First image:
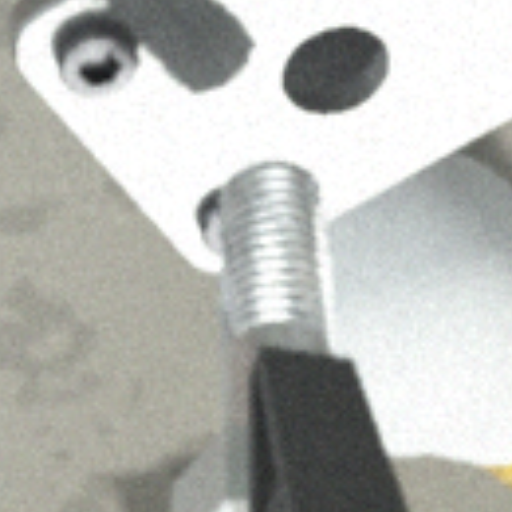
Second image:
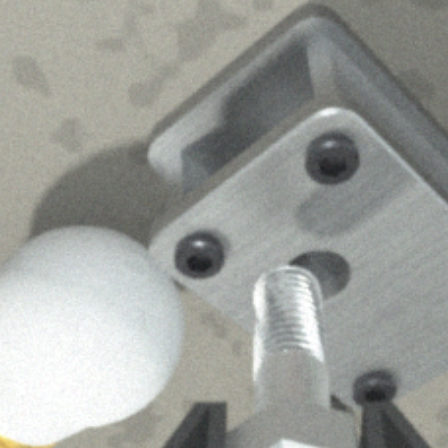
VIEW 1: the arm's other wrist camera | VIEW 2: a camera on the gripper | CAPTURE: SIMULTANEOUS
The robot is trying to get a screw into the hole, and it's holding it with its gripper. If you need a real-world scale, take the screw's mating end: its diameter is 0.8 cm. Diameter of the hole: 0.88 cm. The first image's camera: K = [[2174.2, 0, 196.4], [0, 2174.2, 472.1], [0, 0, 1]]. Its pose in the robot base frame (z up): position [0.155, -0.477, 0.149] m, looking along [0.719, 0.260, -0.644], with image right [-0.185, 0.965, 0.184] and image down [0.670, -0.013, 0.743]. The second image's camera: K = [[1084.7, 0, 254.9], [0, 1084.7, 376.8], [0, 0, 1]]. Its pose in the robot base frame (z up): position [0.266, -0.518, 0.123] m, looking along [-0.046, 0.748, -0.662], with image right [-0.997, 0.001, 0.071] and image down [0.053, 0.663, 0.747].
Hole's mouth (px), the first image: [335, 71]
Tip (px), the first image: [271, 193]
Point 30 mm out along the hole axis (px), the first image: [437, 352]
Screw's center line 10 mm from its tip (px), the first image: [274, 292]
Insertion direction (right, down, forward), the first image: [-0.18, -0.74, 0.64]
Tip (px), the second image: [288, 292]
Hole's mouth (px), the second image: [316, 276]
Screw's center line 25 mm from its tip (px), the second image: [294, 433]
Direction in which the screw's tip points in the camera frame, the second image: [0.00, -0.62, 0.78]
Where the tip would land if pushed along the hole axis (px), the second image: [281, 242]
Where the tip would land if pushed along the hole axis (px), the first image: [247, 116]

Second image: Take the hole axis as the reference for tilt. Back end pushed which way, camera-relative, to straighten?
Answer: Away from the camera.

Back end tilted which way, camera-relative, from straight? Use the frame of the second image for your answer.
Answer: Toward the camera.

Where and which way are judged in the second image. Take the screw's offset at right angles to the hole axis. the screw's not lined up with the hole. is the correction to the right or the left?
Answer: to the right

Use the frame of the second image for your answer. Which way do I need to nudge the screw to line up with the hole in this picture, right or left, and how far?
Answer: Right, 4 mm

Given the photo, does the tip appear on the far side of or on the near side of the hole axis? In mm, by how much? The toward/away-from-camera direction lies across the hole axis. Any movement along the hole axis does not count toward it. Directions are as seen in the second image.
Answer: Near side, 7 mm

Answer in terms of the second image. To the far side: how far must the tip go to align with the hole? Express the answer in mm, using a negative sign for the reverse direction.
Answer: +7

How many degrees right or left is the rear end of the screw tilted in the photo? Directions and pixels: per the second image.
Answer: 3° left.
